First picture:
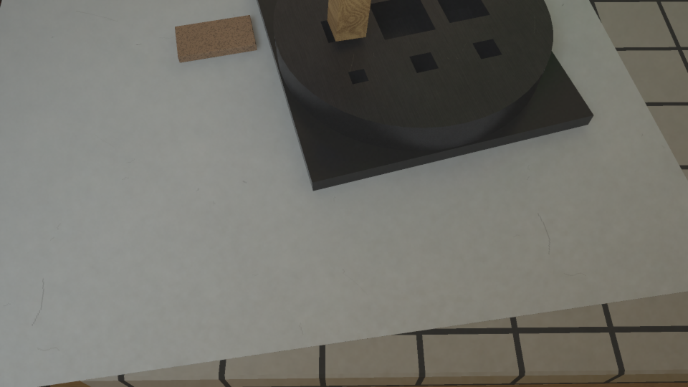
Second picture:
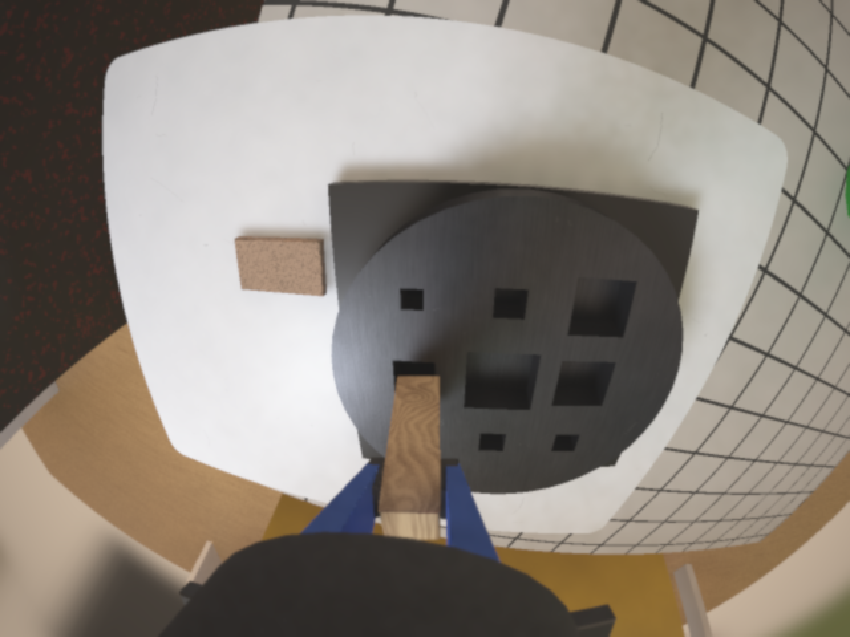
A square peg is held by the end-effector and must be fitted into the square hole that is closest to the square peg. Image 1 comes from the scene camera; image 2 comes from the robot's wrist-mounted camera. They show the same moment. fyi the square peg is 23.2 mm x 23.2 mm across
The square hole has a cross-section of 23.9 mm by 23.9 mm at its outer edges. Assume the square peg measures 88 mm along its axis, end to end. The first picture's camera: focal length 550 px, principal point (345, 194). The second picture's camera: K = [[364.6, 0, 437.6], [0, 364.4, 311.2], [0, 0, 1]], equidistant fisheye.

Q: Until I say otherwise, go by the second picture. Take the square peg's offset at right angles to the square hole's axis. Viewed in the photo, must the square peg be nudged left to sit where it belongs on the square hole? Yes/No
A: Yes

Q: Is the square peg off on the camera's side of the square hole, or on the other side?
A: the other side

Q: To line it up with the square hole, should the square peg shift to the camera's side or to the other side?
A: the camera's side

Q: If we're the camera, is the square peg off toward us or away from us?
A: away from us

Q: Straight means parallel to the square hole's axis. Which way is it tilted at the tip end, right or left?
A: left

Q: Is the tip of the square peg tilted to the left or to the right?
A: The tip is tilted to the left.

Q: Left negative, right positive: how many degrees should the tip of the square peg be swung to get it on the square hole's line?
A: 4.6°
